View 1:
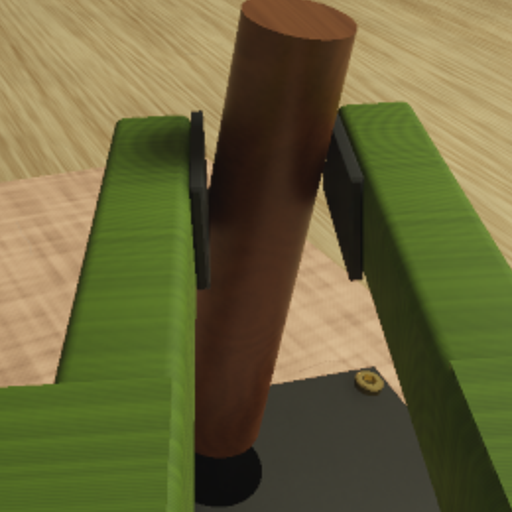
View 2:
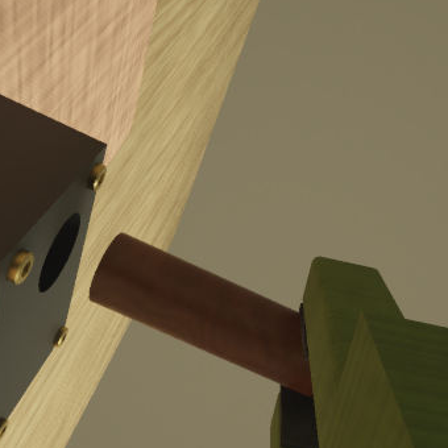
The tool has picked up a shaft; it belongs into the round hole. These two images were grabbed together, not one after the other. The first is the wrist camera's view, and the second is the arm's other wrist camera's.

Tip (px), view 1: x=214, y=418
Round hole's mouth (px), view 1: x=211, y=463
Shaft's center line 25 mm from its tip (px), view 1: x=236, y=315
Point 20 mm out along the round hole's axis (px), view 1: x=229, y=380
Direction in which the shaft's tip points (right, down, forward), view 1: [-0.15, 0.90, 0.41]
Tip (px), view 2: x=107, y=266
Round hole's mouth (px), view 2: x=60, y=252
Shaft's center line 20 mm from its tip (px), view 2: x=187, y=302
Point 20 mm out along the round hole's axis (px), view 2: x=144, y=288
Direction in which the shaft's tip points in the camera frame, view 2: [-0.90, -0.41, -0.10]
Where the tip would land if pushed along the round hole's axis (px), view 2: x=62, y=247
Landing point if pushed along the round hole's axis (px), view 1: x=205, y=461

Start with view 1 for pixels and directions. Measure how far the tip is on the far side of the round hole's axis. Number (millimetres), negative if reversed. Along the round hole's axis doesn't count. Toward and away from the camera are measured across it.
0.1

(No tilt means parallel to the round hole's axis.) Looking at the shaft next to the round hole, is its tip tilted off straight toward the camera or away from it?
Its tip is tilted off away from the camera.

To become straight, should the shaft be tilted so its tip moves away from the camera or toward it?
It should be tilted so its tip moves toward the camera.
